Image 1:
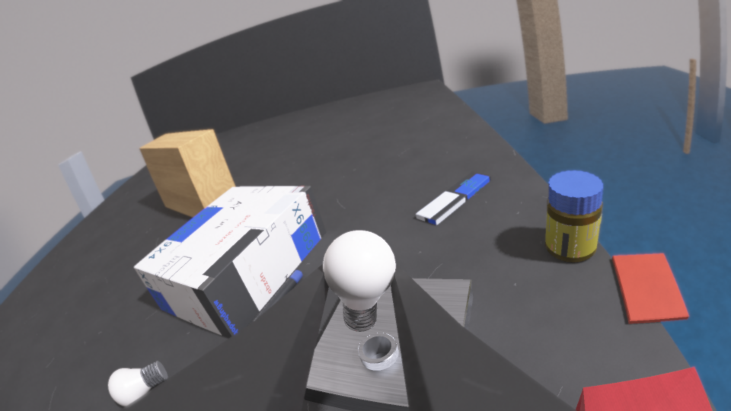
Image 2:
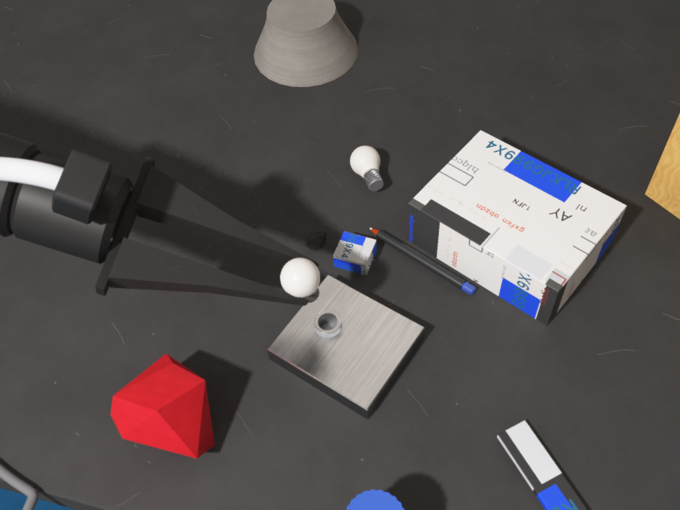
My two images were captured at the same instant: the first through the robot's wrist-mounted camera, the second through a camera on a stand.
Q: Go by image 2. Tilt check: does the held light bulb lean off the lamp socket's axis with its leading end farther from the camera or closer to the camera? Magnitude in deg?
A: farther, 11°
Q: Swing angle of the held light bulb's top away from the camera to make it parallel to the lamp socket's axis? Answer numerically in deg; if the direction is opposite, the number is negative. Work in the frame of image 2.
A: 11
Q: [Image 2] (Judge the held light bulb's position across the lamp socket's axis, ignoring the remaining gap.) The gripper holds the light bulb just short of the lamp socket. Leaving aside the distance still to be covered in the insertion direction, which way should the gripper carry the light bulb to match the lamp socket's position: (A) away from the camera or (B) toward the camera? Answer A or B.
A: B
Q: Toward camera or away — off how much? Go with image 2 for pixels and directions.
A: 4.6 mm away from the camera.
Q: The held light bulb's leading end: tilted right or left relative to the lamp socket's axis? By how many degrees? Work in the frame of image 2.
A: right, 9°
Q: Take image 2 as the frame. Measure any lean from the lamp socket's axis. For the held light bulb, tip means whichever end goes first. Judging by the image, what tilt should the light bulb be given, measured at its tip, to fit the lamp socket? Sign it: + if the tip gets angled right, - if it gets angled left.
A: -9°
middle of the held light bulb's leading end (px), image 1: (360, 319)
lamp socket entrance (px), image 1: (376, 347)
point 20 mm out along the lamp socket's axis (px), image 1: (367, 320)
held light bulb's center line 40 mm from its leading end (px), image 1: (358, 245)
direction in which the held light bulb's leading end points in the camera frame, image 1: [0.00, 0.84, 0.54]
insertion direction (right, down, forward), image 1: [0.23, 0.85, 0.47]
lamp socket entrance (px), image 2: (327, 321)
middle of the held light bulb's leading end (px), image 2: (310, 293)
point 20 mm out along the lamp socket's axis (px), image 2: (325, 307)
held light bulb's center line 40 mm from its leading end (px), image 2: (296, 271)
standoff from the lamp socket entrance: 32.7 mm
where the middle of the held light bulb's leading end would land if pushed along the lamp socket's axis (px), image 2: (313, 318)
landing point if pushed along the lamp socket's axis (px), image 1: (376, 364)
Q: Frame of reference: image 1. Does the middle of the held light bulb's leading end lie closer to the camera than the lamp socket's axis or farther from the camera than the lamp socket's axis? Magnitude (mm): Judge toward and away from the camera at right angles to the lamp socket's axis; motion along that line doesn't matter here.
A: closer, 10.3 mm
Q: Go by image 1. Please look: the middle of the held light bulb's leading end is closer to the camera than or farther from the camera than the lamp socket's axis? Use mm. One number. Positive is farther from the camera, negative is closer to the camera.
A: -10.3
